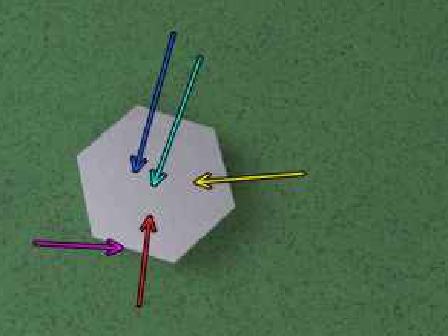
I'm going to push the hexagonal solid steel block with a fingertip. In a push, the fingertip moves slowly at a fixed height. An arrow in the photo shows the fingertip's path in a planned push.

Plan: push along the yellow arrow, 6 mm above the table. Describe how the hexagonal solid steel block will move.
It slides along with almost no turn.
